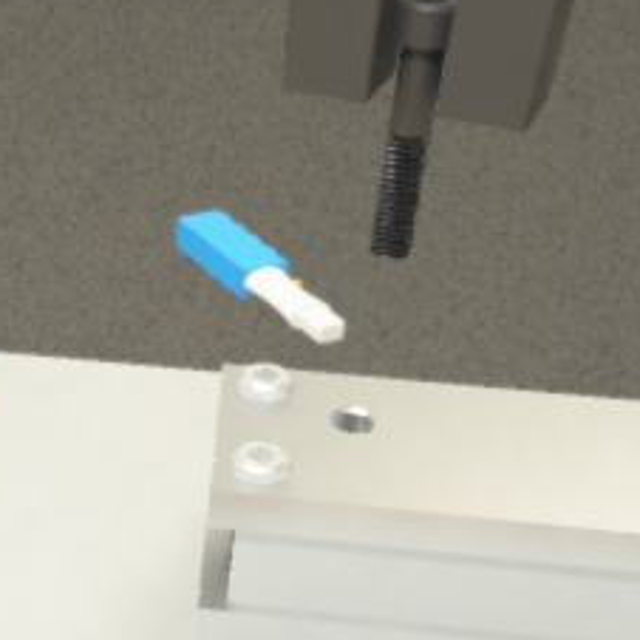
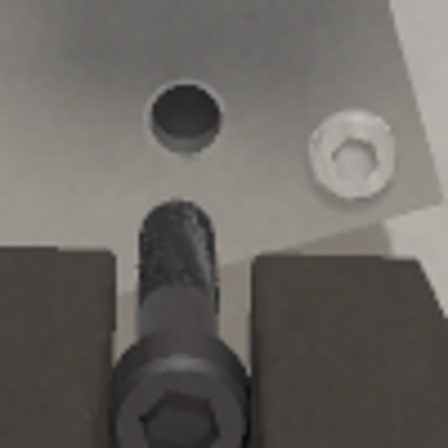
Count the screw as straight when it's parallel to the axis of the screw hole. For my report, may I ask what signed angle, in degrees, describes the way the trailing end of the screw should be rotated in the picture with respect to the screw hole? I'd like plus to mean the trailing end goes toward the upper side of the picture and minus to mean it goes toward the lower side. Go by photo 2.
+5°
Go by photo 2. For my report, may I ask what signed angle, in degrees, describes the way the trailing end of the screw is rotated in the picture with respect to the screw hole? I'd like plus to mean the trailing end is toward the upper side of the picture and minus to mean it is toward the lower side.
-5°
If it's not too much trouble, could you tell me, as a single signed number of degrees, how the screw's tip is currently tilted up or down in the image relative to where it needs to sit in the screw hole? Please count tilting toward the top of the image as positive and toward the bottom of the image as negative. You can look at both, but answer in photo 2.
+5°
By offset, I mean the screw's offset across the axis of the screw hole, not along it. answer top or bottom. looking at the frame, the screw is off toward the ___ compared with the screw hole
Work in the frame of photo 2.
bottom
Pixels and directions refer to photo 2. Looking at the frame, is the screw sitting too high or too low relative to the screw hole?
Too low
